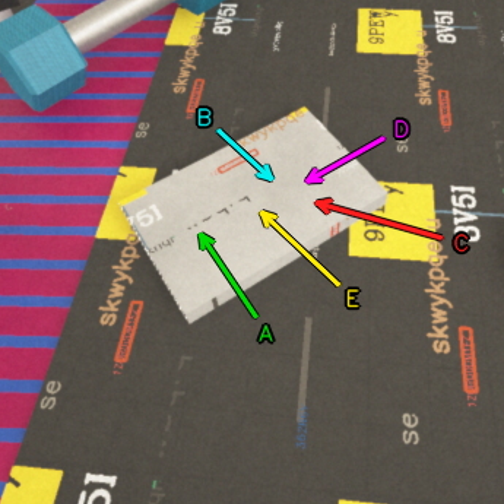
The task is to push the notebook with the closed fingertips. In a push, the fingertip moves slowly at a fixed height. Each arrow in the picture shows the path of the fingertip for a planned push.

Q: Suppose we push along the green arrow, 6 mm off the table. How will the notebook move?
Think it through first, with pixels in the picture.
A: The push goes from (255, 316) to (201, 235).
In the picture, it goes mostly up.
The center of mass is at (253, 202).
The push's line passes left of the center of mass.
Pushing up, left of the center of mass, turns it clockwise.
Answer: It slides, and turns clockwise by about 25° (seen from above).
